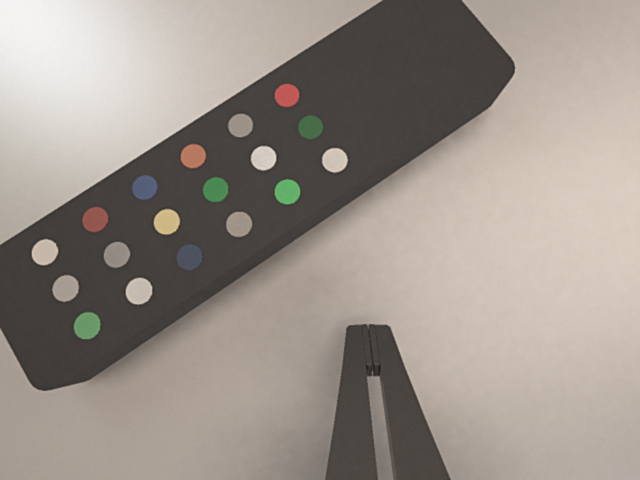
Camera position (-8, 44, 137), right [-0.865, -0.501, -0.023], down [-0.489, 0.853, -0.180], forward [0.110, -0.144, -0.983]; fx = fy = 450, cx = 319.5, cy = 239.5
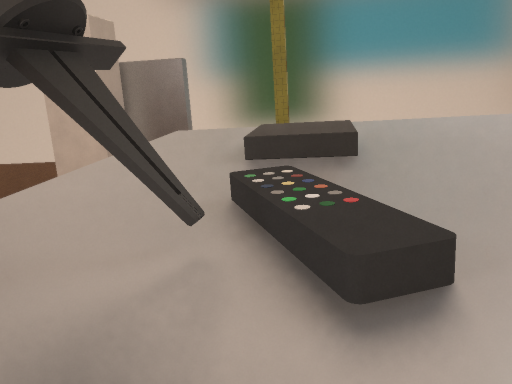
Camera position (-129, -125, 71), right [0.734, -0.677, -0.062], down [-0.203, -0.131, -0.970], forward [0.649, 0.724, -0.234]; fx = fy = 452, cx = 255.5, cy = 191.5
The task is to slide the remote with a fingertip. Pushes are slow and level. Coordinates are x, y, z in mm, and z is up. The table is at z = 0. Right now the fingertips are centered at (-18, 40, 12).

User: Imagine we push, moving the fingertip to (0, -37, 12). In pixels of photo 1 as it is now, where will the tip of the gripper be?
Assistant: (439, 73)

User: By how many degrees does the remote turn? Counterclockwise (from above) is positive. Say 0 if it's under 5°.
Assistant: 11
